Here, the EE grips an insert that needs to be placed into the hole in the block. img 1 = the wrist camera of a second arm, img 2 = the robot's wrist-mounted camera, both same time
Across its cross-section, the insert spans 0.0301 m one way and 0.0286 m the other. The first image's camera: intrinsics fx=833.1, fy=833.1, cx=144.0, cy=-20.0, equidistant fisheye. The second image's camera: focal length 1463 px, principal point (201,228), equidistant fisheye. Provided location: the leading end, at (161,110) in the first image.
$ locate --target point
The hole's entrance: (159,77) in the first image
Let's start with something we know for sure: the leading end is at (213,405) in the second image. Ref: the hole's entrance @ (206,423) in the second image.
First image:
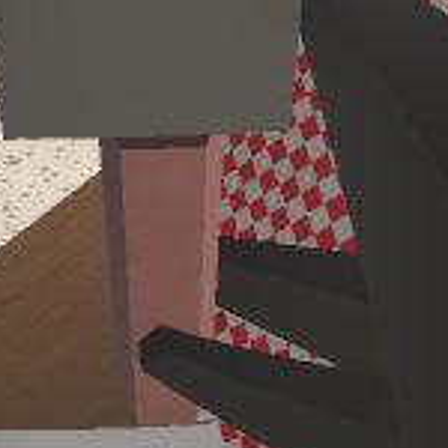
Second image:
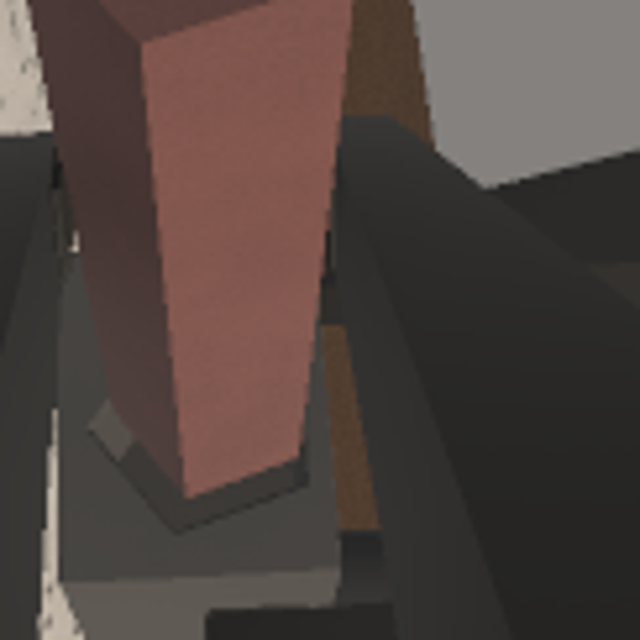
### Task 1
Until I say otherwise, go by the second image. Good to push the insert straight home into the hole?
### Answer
Yes. It's lined up and straight, so push it straight in.
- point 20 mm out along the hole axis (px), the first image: (160,144)
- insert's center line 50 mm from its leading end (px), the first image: (163,254)
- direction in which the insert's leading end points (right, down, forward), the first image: [-0.02, -0.86, -0.51]
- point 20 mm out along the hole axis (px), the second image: (203,378)
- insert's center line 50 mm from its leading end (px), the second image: (207,266)
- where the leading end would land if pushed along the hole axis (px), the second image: (214,424)
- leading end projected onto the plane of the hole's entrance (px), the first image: (160,80)
